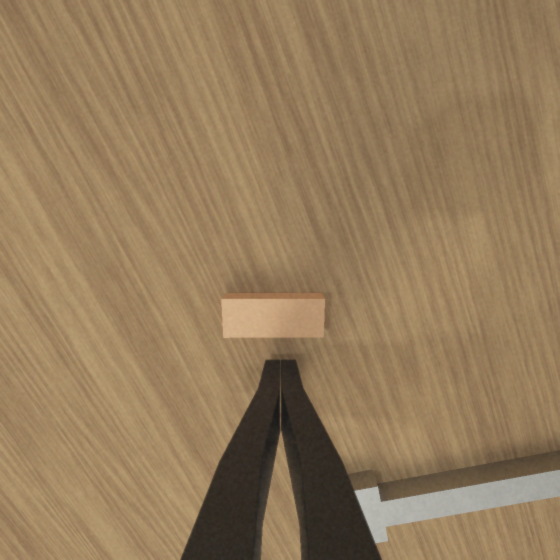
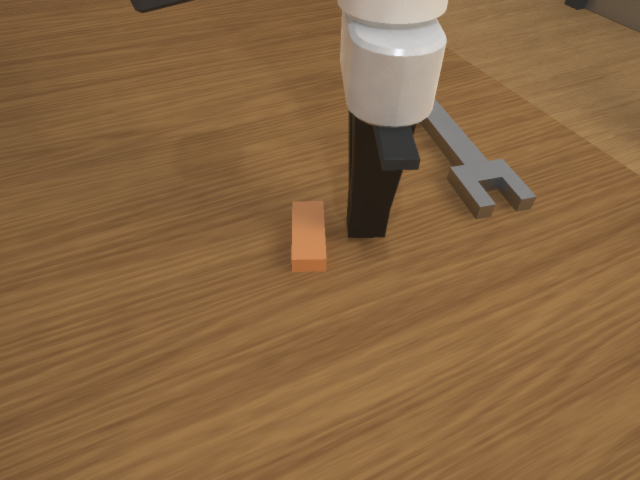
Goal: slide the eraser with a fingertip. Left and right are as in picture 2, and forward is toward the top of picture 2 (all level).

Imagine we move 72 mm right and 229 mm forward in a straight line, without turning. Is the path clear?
No
